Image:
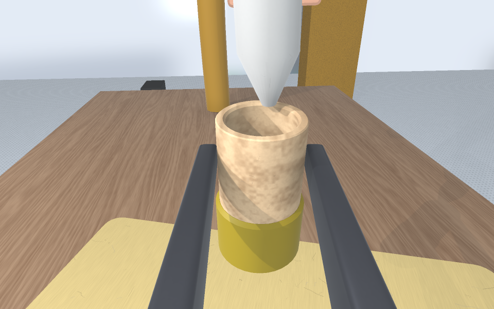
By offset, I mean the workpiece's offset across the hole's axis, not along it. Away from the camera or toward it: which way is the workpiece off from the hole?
away
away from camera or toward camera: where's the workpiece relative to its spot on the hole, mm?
away from camera, 10 mm
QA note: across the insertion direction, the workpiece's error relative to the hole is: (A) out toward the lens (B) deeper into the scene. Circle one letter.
B
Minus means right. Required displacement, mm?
2 mm
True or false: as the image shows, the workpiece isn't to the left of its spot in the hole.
True
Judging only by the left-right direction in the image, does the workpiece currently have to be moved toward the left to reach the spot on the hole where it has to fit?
Yes
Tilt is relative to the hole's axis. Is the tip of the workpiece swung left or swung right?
It's swung right.
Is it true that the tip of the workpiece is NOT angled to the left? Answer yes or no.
yes
